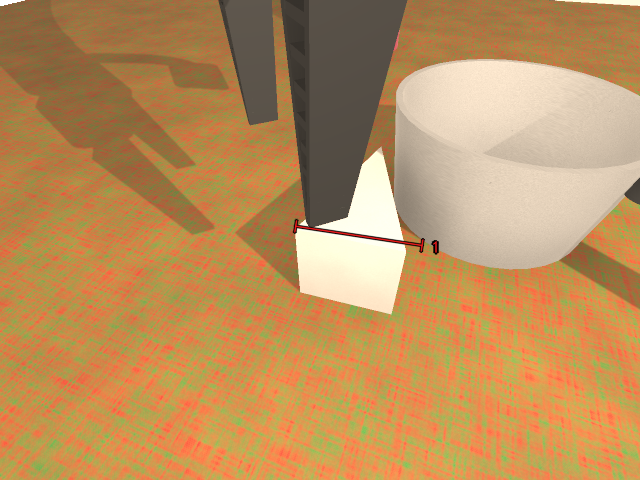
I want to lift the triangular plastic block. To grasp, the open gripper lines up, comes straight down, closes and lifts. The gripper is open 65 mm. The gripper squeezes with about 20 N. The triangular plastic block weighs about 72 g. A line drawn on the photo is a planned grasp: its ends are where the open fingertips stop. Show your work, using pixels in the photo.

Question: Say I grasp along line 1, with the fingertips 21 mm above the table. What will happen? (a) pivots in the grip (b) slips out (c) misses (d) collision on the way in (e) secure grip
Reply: Open fingertips: (295, 226) and (422, 245)
Way in: clear.
The fingers overlap it by 23 mm from their tips.
Width at the pads: 33 mm
Once gripped, the pads press on it about 15° from head-on.
Weight: about 72 g
Center of mass: (358, 236), 2 mm horizontally from the middle of where it's gripped
The pads can hold that.
Answer: e
